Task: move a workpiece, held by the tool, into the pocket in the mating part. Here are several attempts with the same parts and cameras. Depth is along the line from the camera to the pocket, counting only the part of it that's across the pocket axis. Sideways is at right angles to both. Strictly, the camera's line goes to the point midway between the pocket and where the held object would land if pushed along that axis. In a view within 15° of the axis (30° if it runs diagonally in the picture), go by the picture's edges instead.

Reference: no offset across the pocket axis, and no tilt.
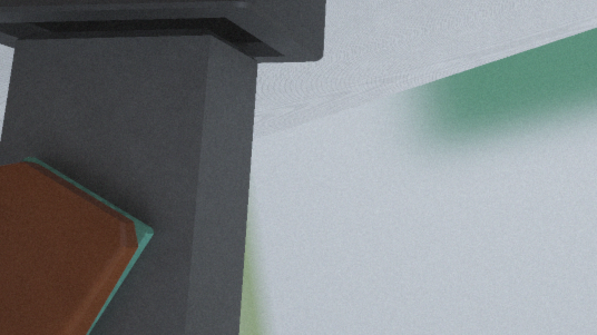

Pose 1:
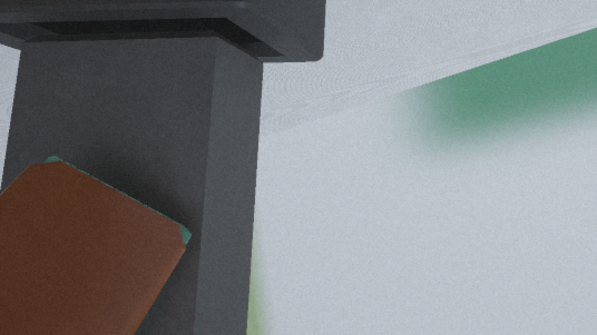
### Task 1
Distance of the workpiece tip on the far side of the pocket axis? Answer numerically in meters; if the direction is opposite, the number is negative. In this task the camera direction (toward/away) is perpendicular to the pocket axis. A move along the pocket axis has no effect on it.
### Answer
-0.0004
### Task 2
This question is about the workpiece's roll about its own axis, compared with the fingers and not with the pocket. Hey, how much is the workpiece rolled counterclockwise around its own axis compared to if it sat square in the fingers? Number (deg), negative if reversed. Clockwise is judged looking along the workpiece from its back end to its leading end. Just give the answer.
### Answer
20
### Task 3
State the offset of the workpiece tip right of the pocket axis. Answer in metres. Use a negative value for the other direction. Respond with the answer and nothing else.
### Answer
0.0005
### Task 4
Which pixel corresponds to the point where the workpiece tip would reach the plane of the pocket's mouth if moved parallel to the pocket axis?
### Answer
(153, 41)
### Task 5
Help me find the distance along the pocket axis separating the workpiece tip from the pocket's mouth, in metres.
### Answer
0.0004 m

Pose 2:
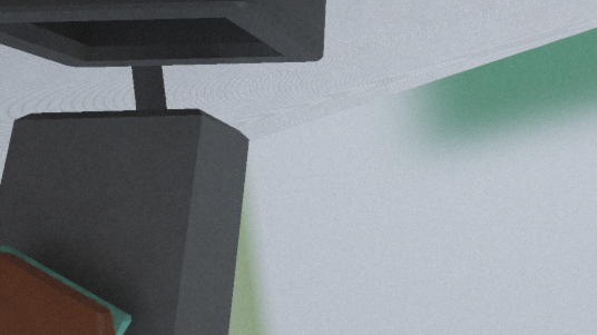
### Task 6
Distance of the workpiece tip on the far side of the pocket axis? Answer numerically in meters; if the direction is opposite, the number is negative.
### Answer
0.0045
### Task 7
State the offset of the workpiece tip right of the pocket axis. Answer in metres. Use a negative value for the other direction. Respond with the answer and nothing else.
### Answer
0.0003
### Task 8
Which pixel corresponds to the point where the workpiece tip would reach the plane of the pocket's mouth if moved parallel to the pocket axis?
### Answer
(149, 51)
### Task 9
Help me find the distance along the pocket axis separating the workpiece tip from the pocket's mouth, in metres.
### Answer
0.0076 m

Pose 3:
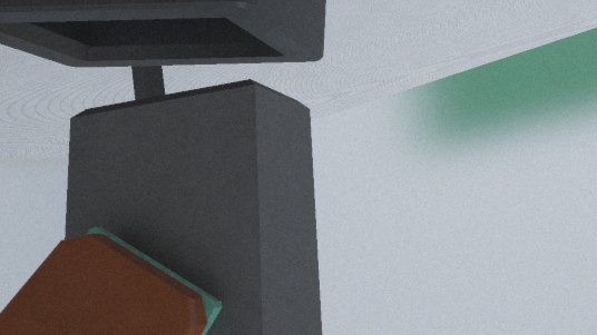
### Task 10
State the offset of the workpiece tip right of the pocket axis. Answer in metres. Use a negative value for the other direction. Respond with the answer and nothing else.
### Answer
0.0051
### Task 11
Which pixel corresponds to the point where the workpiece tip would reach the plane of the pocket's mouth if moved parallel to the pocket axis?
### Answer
(203, 42)
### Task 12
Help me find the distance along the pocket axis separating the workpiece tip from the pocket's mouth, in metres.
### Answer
0.0064 m
